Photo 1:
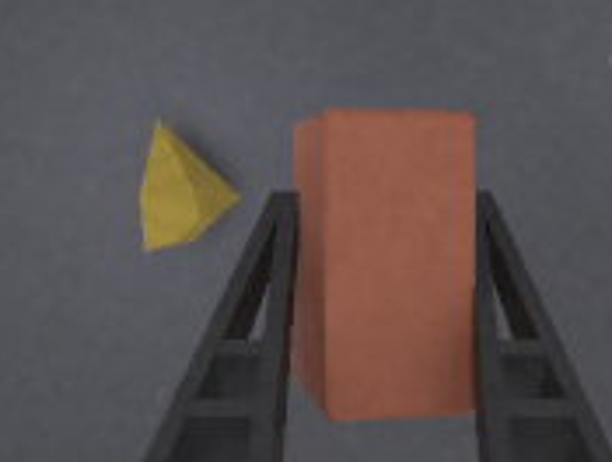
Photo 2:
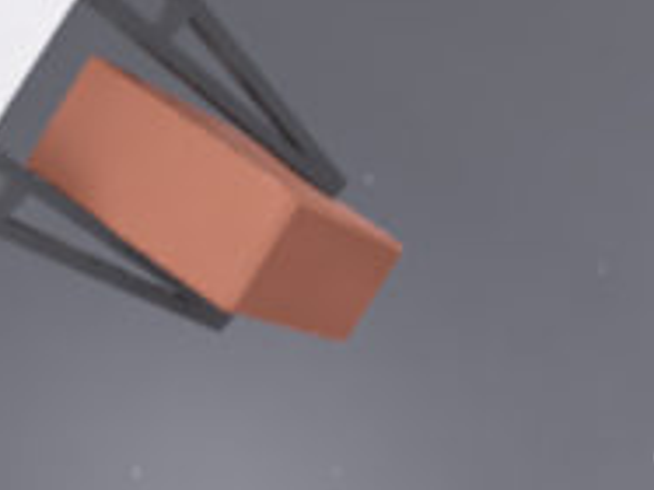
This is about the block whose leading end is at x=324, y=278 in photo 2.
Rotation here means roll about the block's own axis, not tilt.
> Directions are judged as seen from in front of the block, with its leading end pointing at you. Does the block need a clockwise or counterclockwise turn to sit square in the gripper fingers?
Clockwise
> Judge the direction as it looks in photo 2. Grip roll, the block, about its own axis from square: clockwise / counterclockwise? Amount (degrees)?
Counterclockwise, 13°
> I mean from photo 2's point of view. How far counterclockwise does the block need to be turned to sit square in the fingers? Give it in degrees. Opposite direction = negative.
-13
